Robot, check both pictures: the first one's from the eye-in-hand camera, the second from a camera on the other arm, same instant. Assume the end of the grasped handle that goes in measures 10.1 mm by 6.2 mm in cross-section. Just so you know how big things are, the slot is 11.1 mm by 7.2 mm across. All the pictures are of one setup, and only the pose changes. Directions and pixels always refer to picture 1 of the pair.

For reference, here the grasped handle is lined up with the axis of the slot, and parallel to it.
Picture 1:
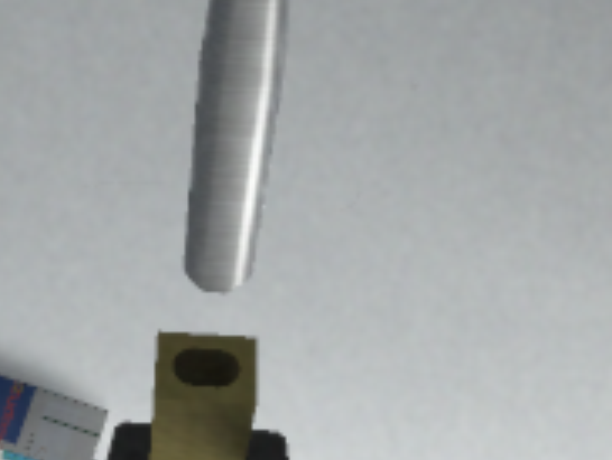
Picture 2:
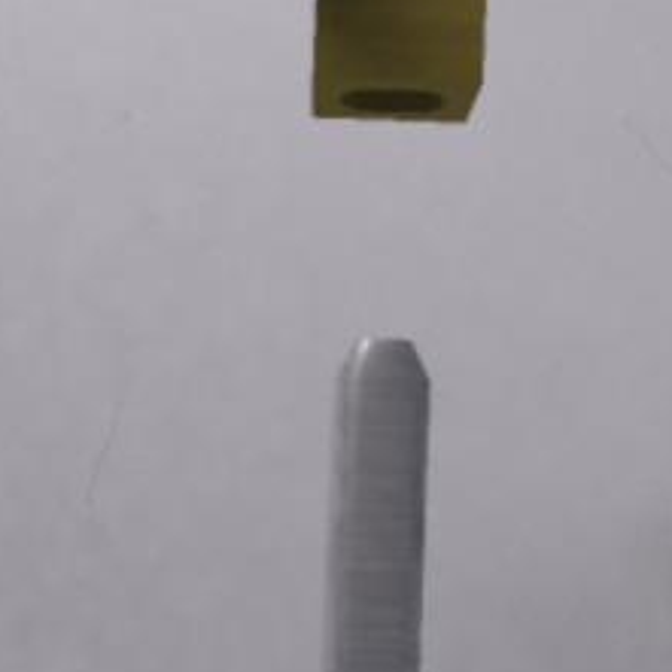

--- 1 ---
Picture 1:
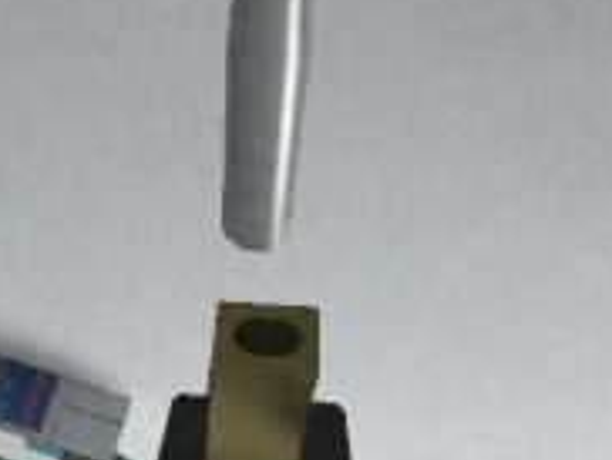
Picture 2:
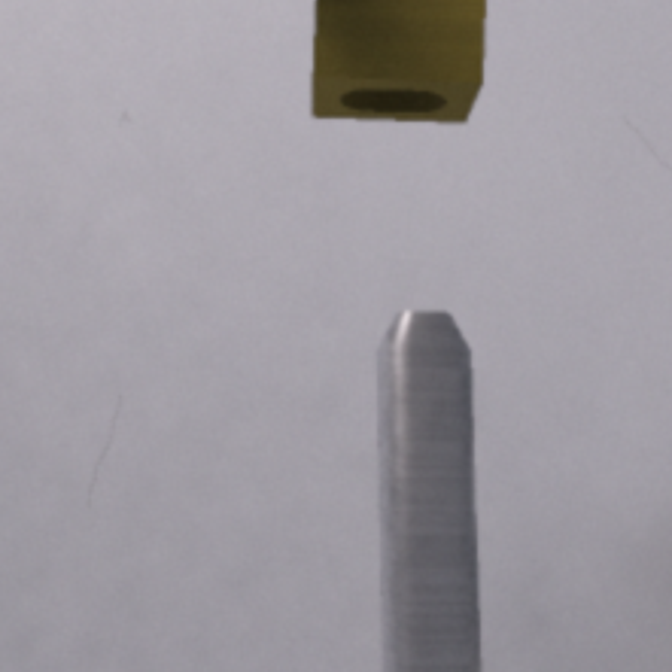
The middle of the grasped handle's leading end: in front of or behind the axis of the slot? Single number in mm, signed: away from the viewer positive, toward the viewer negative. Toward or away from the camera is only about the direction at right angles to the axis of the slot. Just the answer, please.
2.7
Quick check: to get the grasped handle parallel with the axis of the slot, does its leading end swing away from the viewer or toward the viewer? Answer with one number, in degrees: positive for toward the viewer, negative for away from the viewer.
5.8
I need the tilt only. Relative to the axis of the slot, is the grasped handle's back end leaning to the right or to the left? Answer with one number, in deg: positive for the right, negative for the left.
-2.4
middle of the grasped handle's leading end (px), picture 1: [254, 241]
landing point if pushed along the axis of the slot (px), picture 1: [242, 318]
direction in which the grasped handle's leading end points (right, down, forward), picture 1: [0.04, 0.40, 0.91]

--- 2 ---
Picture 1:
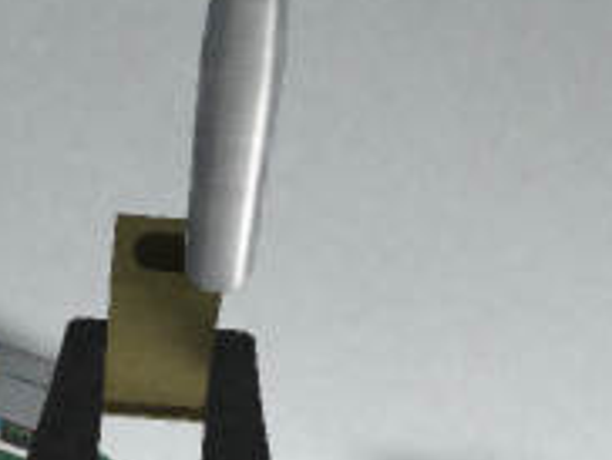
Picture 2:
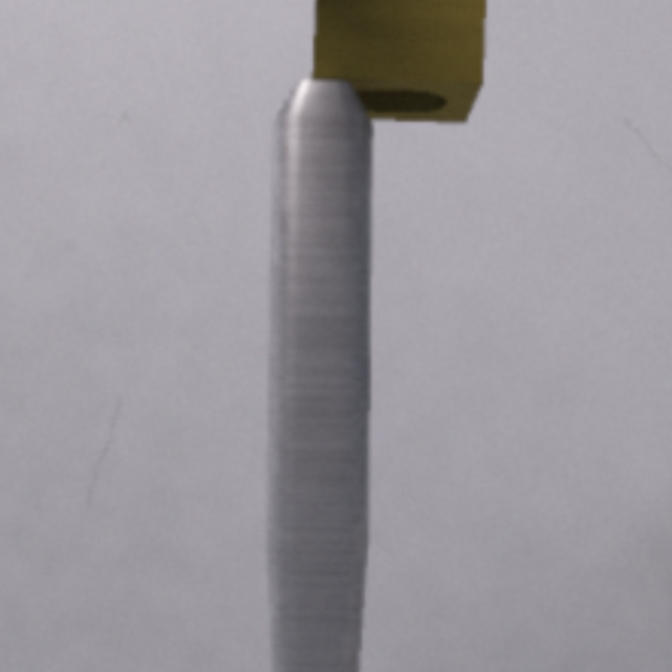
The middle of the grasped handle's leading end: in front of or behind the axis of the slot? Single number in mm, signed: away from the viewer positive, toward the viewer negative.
-4.5
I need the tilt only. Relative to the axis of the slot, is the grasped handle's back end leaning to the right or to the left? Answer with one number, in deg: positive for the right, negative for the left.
-1.6
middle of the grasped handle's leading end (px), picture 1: [216, 282]
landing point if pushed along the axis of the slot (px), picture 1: [216, 283]
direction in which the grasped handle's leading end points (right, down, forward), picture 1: [-0.02, 0.49, 0.87]

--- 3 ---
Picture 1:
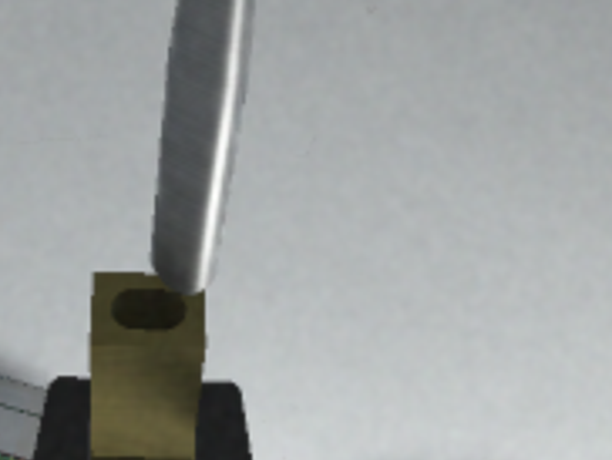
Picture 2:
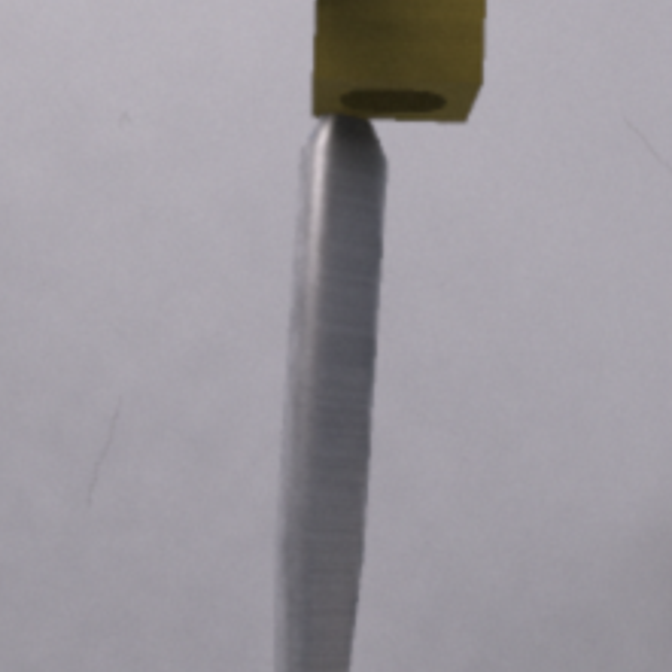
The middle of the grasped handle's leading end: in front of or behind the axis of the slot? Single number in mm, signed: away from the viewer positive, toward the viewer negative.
4.7
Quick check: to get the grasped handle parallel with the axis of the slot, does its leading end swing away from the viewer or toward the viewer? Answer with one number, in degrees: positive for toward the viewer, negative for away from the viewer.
-0.2
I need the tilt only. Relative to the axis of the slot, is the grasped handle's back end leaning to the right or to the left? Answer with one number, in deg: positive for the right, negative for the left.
1.2
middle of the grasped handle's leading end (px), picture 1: [180, 281]
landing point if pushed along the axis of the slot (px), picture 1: [180, 285]
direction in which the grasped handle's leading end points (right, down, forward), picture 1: [-0.05, 0.49, 0.87]
